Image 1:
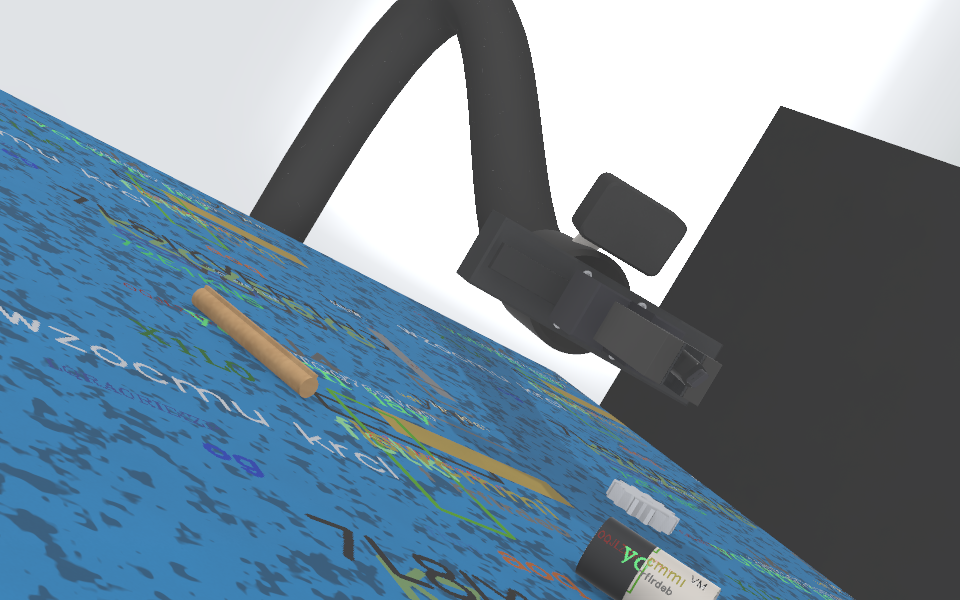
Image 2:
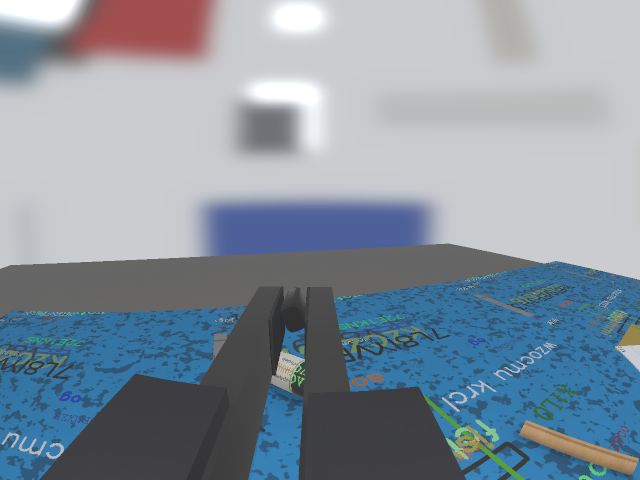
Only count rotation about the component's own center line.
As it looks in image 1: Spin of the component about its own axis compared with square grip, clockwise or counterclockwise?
Clockwise

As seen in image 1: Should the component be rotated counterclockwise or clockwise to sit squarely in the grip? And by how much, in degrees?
22° counterclockwise
